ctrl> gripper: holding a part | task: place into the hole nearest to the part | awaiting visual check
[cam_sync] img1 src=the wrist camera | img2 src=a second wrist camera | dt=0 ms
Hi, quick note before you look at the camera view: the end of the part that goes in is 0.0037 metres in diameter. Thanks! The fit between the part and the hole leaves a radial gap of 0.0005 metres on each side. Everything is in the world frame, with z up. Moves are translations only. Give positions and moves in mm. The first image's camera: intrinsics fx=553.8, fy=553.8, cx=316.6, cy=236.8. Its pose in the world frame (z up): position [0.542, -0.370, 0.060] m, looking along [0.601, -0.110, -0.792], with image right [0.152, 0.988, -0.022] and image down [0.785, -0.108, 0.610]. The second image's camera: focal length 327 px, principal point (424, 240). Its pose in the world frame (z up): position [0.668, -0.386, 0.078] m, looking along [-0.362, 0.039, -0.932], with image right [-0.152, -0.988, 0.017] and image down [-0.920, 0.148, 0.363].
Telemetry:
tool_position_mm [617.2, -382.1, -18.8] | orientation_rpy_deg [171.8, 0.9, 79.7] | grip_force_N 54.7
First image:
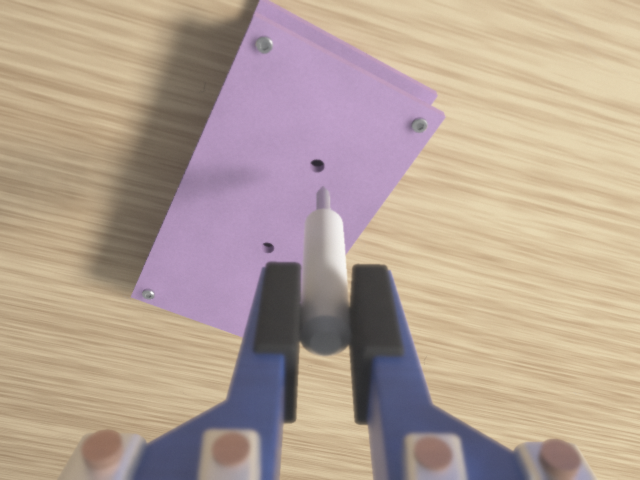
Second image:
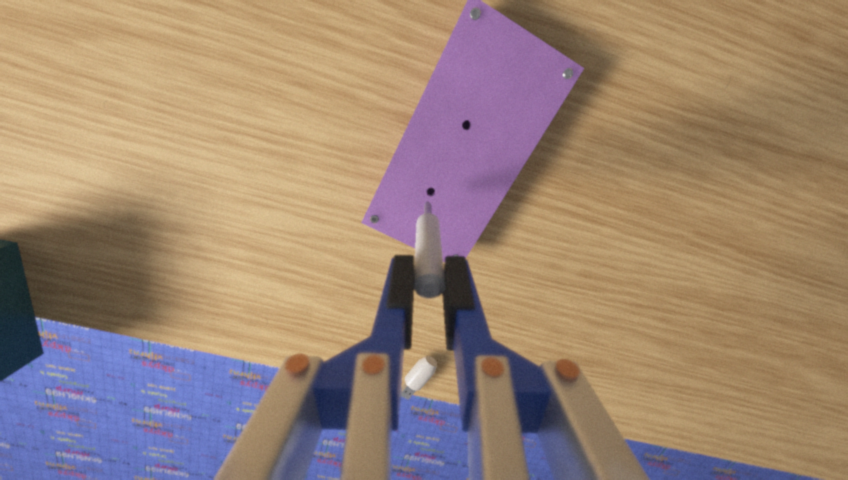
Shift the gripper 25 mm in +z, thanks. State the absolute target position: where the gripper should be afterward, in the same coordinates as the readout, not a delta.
[617.2, -382.1, 6.2]
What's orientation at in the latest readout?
[171.8, 0.9, 79.7]
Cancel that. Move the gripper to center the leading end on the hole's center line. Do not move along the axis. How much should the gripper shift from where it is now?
[1.0, -2.2, 0.0]
